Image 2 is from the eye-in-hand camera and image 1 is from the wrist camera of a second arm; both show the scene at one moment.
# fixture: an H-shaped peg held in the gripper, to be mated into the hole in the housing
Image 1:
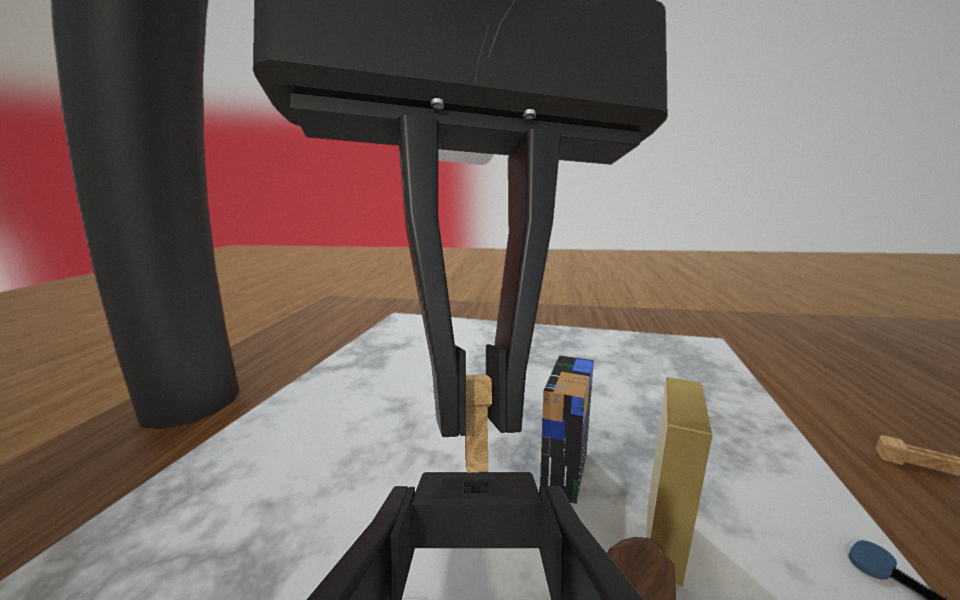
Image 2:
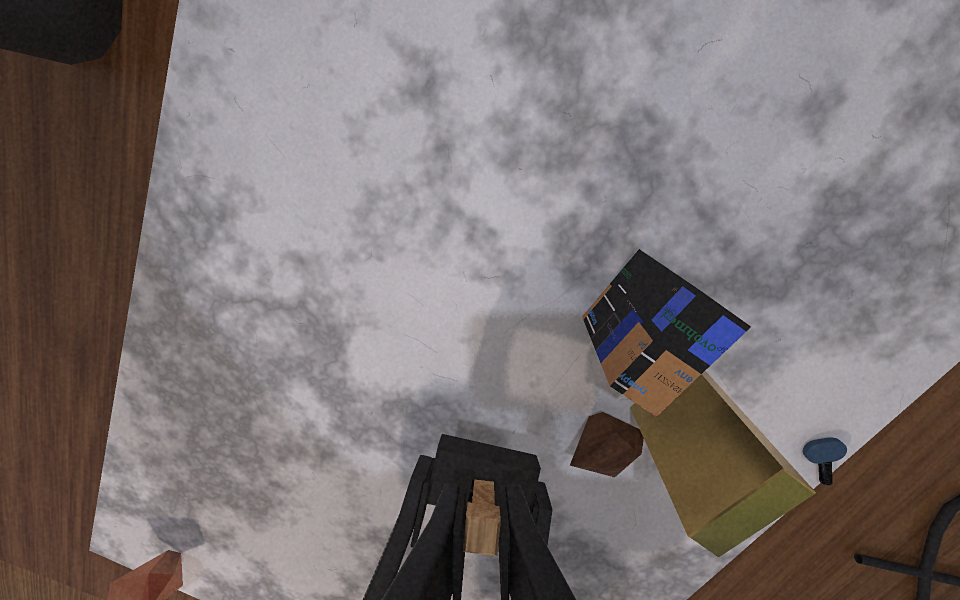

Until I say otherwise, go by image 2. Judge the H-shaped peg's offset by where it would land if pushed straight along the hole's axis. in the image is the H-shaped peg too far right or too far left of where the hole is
too far right
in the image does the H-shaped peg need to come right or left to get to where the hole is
left
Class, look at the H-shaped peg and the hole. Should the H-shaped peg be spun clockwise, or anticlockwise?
clockwise
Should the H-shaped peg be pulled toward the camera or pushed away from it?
pushed
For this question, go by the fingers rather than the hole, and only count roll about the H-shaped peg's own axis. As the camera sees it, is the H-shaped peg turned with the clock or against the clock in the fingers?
with
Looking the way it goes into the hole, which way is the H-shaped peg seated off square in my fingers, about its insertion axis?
Clockwise
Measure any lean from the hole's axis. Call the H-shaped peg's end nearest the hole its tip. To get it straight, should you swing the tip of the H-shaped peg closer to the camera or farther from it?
closer
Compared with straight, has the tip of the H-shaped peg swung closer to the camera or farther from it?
farther
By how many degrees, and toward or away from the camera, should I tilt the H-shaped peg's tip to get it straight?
3 degrees, toward the camera.
